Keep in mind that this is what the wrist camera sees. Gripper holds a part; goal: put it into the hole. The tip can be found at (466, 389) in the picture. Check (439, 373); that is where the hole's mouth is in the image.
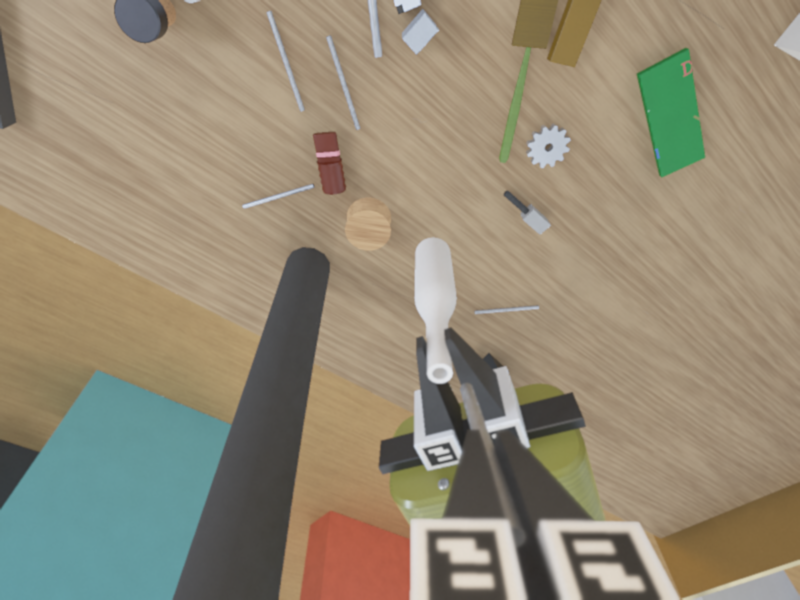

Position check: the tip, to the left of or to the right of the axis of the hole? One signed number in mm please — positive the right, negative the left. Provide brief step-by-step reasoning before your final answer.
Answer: Tip at (466, 389), hole at (439, 373)
Gap along the axis ≈ 4.9 mm
Pushed straight in, it lands at (465, 380)
Its miss has a component of 24.6 px to the right
Scale that way ≈ 2.7 px/mm
Offset = 24.6 / 2.7 = 9.1 mm
Final answer: 9.1
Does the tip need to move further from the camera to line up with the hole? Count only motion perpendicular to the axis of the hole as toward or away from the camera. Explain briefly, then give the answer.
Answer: Tip at (466, 389), hole at (439, 373)
Gap along the axis ≈ 4.9 mm
Pushed straight in, it lands at (465, 380)
Its miss has a component of 8.5 px further from the camera
Scale that way ≈ 2.08 px/mm
Offset = 8.5 / 2.08 = 4.1 mm
Final answer: no
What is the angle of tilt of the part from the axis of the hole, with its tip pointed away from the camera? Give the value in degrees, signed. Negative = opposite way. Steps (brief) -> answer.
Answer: If it were straight, the part would be seen about 42° from end-on
It's seen about 22° from end-on
Its back end leans 42 - 22 = 20° nearer to the camera, so its tip points further from the camera
Final answer: 20
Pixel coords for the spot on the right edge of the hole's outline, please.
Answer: (447, 372)
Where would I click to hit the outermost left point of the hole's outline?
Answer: (432, 374)
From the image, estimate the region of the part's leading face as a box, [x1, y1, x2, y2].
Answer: [460, 383, 472, 395]
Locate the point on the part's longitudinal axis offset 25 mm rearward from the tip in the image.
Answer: (475, 418)
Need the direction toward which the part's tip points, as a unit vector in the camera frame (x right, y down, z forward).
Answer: [0.03, -0.17, 0.98]
